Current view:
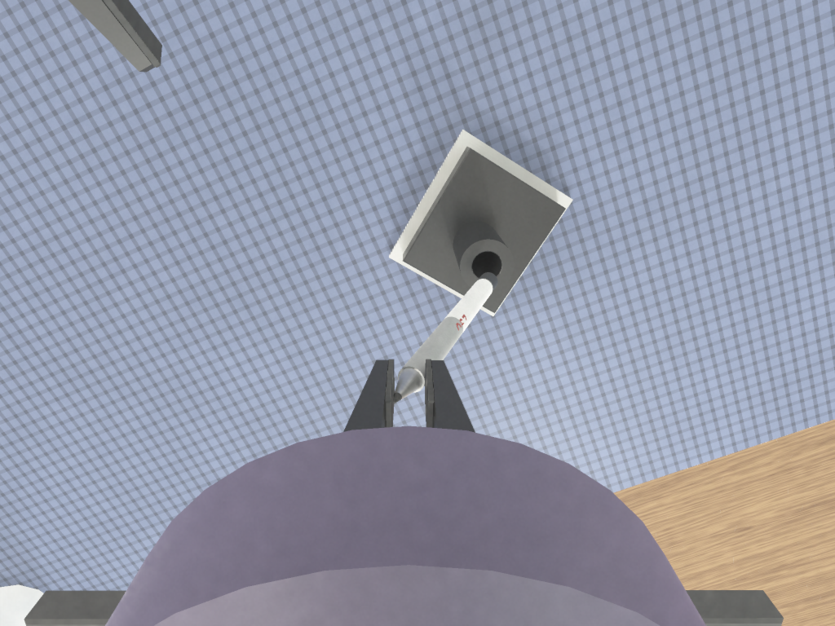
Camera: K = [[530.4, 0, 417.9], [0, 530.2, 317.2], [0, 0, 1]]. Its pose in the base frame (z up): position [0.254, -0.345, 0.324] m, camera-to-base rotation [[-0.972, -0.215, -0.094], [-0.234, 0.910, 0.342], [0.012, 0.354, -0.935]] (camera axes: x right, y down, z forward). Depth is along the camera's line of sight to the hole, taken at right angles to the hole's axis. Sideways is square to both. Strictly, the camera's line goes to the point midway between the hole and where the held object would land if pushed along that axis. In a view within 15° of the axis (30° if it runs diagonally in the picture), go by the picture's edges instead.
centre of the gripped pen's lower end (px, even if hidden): (489, 280)
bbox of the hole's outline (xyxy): [472, 251, 501, 280]
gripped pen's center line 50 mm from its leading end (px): (460, 316)
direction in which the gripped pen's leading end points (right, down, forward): [0.34, -0.34, 0.87]
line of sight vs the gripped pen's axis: 21 degrees
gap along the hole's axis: 11 mm
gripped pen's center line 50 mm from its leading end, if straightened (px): (506, 317)
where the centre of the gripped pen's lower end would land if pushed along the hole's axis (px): (486, 274)
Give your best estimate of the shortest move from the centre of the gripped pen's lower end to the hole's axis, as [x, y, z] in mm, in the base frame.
[0.7, -4.0, 0.0]
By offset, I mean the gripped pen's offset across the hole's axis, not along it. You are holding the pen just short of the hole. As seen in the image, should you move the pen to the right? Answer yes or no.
Yes
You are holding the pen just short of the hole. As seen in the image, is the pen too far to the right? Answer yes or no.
No
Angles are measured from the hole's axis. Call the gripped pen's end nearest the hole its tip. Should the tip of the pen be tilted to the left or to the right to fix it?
The tip should be tilted to the left.
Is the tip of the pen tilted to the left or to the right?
The tip is tilted to the right.
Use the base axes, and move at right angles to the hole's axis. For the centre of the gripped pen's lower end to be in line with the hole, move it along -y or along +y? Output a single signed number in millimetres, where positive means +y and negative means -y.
-4
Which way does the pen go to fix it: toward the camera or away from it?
Toward the camera, 3 mm.
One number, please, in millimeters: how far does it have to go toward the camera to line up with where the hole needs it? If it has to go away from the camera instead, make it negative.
+3 mm
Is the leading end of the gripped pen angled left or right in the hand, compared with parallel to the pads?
right
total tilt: 21 degrees
